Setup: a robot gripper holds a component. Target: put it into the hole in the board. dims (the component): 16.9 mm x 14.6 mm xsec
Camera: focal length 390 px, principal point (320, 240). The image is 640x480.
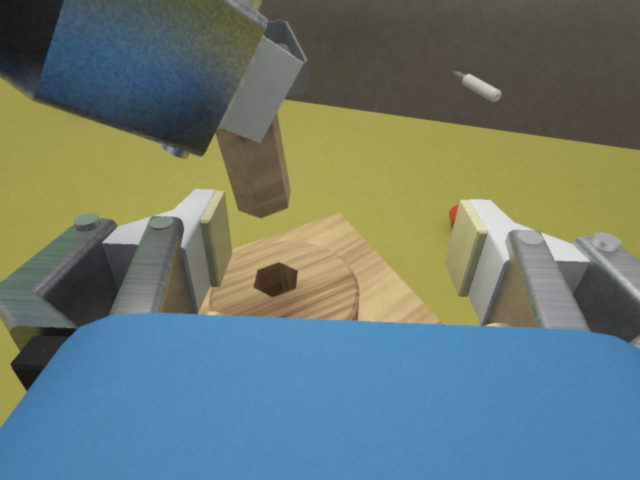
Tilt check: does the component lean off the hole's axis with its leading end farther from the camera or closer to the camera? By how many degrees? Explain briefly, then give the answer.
Leading end at (265, 200)
10 mm back along its center line: (258, 171)
If it were straight, that would be at (261, 171)
The difference has a component of 0.2 px closer to the camera
At about 1.87 px/mm, that's 0.2 / 1.87 = 0.1 mm
Its top leans asin(0.1 / 10) = 1° that way, so its leading end points farther from the camera
Answer: farther, 1°
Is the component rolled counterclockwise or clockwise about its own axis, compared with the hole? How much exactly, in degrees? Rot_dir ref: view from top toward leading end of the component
0°
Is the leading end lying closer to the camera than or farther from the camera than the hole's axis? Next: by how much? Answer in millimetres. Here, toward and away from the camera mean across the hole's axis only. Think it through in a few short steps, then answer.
Leading end at (265, 200), hole at (276, 278)
Gap along the axis ≈ 34.0 mm
Pushed straight in, it lands at (276, 279)
Its miss has a component of 0.2 px closer to the camera
Scale that way ≈ 2.06 px/mm
Offset = 0.2 / 2.06 = 0.1 mm
Answer: closer, 0.1 mm
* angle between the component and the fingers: 48°
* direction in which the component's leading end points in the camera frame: [0.09, 0.73, 0.68]
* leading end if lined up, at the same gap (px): (265, 200)
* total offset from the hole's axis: 0.1 mm
